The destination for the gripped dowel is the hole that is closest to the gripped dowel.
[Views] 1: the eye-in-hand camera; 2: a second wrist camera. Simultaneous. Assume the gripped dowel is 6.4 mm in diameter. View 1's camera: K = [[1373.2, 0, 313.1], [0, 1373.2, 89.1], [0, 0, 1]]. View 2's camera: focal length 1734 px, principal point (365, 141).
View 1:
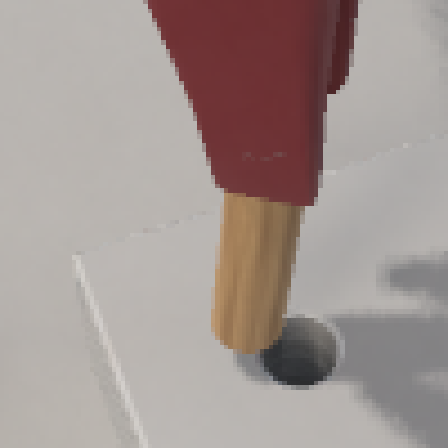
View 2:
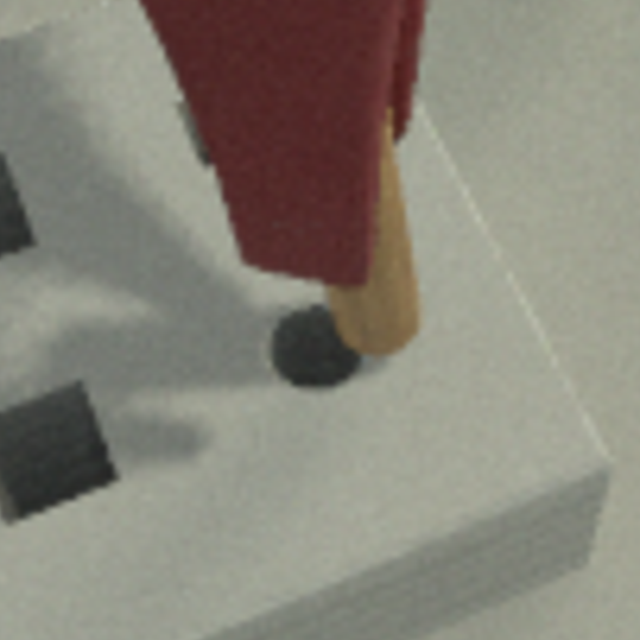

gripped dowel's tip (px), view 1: (247, 321)
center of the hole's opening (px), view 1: (299, 348)
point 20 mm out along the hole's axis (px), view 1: (309, 229)
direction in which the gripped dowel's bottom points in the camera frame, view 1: [-0.11, 0.69, 0.72]
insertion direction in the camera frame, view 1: [-0.05, 0.62, 0.79]
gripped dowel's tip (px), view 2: (378, 314)
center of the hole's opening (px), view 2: (315, 344)
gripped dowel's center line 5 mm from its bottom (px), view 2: (372, 289)
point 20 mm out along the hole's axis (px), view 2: (301, 210)
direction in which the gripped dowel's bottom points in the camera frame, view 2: [0.09, 0.44, 0.89]
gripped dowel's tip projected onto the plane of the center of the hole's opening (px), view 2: (379, 343)
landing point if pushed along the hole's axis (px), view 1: (246, 347)
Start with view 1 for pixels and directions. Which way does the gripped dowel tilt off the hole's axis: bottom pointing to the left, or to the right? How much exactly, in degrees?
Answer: 3.7° left
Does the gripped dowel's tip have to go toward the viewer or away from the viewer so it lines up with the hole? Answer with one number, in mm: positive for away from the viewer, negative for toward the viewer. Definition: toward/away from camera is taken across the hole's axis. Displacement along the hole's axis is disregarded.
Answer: 0.2
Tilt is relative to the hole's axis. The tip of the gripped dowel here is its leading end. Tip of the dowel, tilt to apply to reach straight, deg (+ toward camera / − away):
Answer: -5.9°
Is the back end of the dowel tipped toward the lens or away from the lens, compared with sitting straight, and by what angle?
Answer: Away from the lens, 5.9°
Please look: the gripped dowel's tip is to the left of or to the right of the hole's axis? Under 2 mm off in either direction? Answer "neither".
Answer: left
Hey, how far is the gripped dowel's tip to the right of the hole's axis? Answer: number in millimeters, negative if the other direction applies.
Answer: -4.8
